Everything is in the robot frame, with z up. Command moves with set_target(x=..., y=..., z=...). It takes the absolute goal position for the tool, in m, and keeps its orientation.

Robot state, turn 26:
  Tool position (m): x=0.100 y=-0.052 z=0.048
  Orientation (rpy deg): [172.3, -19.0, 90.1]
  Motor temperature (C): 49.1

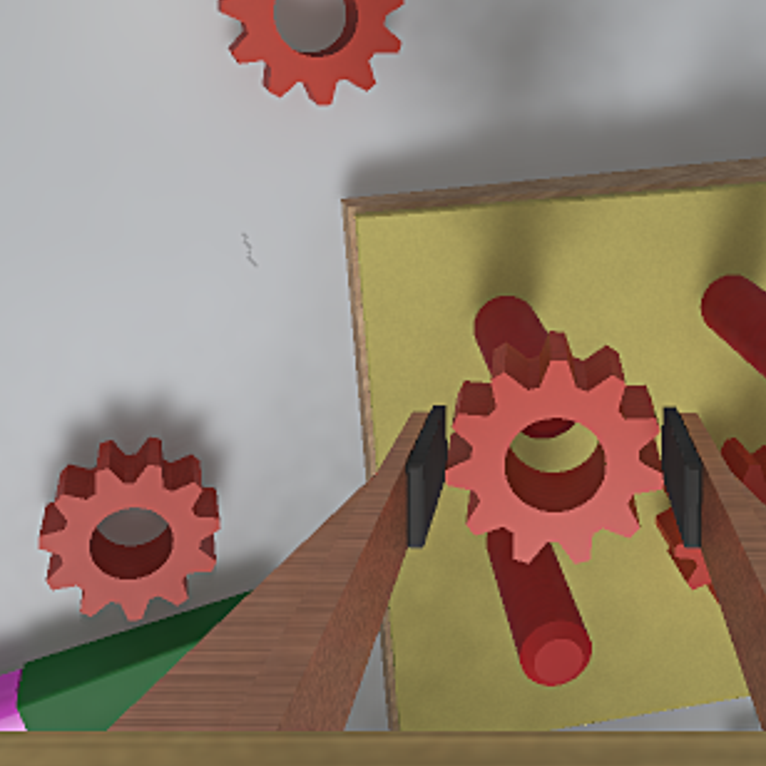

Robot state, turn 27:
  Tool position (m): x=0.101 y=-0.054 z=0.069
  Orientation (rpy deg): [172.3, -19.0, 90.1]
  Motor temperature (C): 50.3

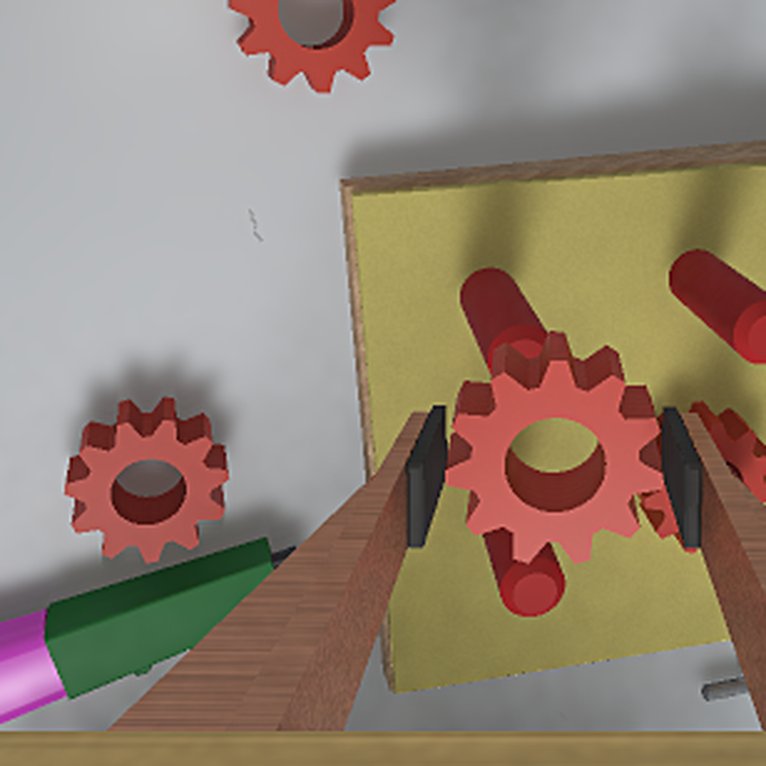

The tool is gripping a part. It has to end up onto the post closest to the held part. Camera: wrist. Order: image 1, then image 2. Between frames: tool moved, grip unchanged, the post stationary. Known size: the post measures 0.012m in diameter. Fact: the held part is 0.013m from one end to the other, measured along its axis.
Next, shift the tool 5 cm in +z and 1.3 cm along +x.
set_target(x=0.114, y=-0.054, z=0.119)

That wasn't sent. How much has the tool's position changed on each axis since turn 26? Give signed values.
x=0.001 y=-0.002 z=0.021
